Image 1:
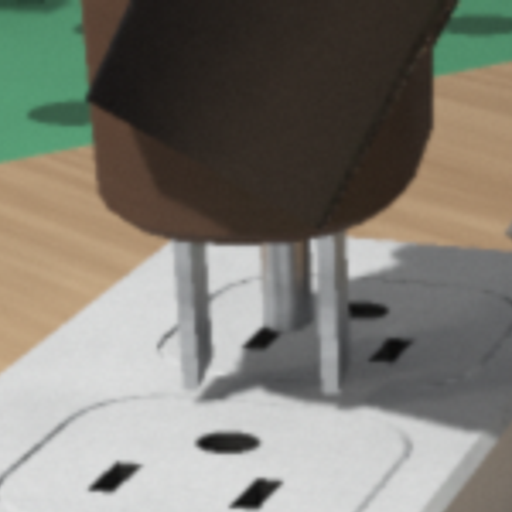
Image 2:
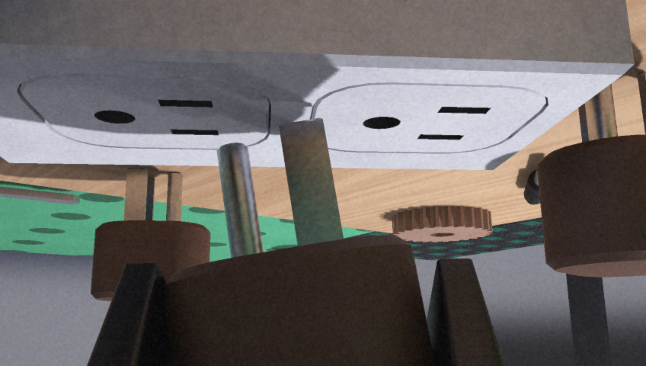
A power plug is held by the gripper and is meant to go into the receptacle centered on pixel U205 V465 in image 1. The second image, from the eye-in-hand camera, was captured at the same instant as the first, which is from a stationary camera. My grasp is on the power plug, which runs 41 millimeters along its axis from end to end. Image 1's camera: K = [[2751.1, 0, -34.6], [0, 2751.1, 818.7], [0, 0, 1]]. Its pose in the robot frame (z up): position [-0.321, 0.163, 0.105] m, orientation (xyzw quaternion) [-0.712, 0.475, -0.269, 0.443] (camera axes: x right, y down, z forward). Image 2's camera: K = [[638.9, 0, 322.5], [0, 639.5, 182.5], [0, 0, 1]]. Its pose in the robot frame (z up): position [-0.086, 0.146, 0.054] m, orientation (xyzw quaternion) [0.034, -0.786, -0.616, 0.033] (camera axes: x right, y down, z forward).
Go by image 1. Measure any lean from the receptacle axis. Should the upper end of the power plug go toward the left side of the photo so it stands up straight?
No
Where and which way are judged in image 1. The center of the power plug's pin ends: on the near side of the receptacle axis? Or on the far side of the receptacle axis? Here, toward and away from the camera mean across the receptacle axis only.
far side
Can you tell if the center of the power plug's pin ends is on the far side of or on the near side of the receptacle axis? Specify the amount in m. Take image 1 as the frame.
0.0220 m to the far side
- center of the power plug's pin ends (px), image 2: [270, 140]
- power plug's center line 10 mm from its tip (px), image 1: [272, 252]
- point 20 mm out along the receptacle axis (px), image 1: [206, 236]
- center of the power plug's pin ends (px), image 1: [277, 352]
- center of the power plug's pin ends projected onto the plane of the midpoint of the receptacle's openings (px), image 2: [270, 123]
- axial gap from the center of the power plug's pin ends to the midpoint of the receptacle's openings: 0.0027 m
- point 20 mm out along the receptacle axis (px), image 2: [425, 253]
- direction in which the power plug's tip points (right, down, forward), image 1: [0.11, 0.81, 0.58]
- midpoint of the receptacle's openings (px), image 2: [419, 123]
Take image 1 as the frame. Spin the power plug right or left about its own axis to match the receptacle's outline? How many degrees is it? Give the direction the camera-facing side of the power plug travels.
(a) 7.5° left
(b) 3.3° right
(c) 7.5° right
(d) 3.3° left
a
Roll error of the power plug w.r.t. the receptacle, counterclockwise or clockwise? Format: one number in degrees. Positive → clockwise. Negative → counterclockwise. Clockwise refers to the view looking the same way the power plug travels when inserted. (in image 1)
-7.5
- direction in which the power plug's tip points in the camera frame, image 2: [-0.16, -0.96, 0.21]
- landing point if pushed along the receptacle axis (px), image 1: [277, 381]
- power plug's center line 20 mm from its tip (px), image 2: [290, 271]
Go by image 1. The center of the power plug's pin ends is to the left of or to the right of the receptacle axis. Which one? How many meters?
0.0063 m right
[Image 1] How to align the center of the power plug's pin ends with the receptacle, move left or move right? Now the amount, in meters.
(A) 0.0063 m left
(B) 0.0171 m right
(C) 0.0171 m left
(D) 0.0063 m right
A
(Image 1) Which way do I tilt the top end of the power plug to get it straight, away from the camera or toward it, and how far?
Away from the camera, 8.3 degrees
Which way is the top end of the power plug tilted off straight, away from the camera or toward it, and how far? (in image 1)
Toward the camera, 8.3 degrees
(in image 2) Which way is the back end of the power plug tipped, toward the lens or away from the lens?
Away from the lens
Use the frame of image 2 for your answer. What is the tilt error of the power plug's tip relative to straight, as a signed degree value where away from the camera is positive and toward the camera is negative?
-1.8°
